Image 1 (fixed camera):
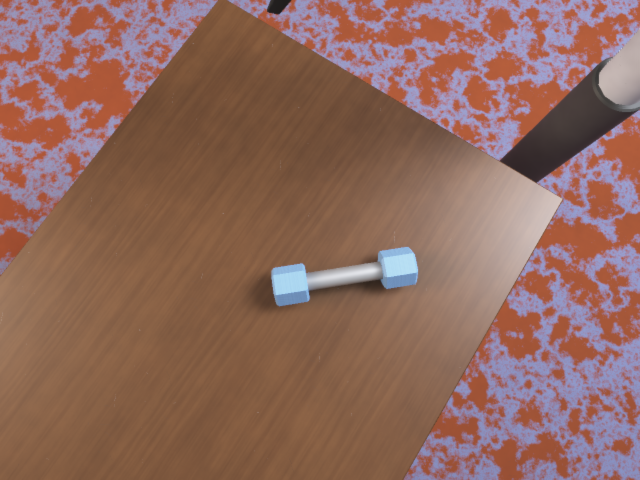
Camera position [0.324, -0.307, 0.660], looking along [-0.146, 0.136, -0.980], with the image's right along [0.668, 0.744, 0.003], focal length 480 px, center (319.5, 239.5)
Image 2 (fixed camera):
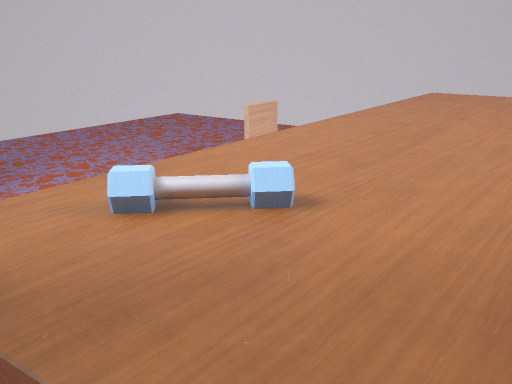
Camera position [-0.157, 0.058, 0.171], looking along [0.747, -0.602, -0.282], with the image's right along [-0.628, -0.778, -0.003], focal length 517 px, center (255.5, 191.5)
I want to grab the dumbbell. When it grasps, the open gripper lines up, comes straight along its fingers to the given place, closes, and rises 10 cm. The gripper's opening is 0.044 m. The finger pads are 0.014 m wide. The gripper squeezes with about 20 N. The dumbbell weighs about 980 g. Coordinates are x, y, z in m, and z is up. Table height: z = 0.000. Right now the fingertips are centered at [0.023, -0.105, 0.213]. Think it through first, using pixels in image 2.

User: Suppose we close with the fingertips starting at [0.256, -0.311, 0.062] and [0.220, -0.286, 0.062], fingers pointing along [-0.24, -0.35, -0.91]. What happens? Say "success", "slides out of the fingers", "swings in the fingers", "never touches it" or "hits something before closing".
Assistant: Open fingertips: [282, 143] and [287, 152]
Their height above the table: 0.062 m
Way in: clear.
Between the pads: nothing. They close 0.016 m short of it.
Answer: never touches it
